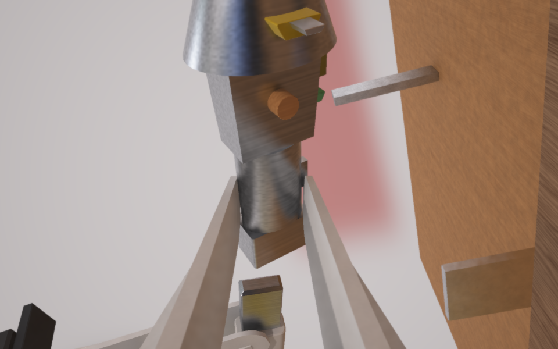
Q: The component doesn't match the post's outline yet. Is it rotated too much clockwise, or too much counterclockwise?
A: It's rotated too much counterclockwise.

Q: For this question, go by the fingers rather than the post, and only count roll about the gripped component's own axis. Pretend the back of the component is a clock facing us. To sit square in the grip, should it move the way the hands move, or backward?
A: It should move the way the hands move, 31°.

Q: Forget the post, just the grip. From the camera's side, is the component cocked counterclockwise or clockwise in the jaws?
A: counterclockwise

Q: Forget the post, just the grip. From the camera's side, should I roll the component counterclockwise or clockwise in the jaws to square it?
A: clockwise

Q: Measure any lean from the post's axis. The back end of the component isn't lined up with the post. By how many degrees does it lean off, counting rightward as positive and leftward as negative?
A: -4°

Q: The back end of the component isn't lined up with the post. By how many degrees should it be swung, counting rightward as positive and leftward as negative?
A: +4°

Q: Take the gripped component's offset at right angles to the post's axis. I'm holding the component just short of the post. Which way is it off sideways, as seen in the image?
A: Right.

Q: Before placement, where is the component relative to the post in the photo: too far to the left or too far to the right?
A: It's too far to the right.

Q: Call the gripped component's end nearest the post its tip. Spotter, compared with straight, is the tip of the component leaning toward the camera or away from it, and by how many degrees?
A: Toward the camera, 2°

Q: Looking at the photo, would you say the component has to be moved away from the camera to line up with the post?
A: No

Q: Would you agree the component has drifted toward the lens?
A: No

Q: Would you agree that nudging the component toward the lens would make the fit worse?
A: No
